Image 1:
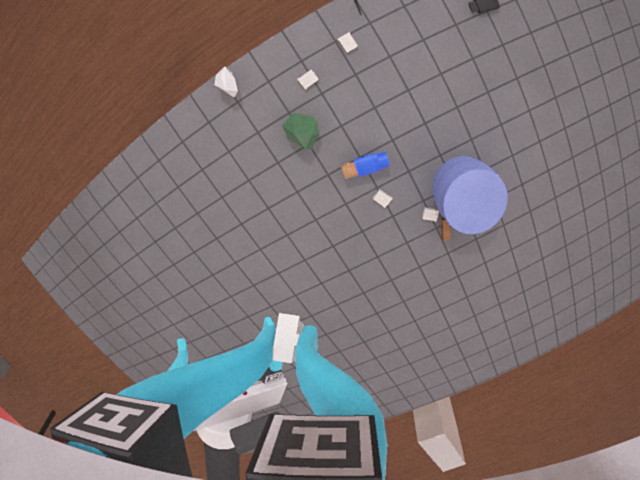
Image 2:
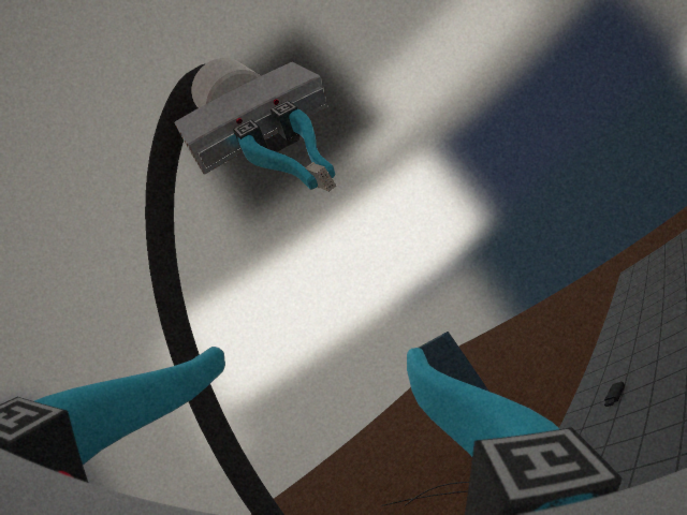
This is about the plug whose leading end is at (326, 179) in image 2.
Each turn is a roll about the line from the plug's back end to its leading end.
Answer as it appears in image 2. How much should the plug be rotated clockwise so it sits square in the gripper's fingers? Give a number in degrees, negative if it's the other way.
8

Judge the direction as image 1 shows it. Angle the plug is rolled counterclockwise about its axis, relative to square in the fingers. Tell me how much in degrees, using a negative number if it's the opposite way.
-8

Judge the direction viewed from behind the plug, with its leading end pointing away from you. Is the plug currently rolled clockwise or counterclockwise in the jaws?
clockwise

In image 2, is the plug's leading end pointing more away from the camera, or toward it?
toward
